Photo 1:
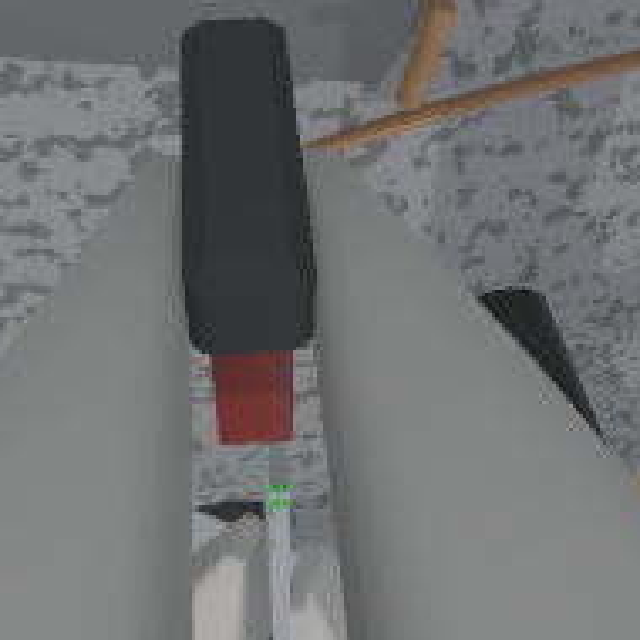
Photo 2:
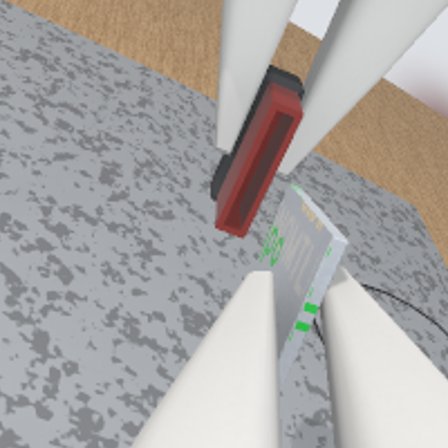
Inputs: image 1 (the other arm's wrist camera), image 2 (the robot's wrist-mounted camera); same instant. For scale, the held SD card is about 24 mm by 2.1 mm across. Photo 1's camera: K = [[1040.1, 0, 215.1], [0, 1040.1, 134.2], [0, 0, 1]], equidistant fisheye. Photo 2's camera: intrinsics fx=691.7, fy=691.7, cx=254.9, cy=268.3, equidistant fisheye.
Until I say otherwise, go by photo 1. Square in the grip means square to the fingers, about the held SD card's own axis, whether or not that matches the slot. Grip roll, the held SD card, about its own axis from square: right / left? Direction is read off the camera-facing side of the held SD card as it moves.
Right
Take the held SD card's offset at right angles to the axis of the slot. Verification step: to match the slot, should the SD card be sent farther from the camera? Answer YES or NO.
NO
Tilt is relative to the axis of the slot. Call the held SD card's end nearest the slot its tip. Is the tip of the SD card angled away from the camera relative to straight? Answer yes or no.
yes
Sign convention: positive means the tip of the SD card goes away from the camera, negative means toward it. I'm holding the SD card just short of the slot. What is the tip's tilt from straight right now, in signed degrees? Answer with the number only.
13.4
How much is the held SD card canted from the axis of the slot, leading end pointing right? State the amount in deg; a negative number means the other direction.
-0.3
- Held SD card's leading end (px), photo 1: (273, 407)
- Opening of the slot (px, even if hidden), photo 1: (247, 314)
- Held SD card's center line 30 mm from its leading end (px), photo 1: (276, 566)
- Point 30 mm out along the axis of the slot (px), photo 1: (253, 469)
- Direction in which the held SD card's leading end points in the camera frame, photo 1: [-0.05, -0.87, -0.48]
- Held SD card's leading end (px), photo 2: (266, 252)
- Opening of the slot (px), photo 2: (257, 172)
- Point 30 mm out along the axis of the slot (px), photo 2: (263, 249)
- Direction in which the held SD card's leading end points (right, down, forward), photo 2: [-0.11, -0.31, 0.94]
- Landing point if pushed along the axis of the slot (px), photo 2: (261, 195)
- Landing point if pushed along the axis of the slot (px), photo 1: (272, 280)
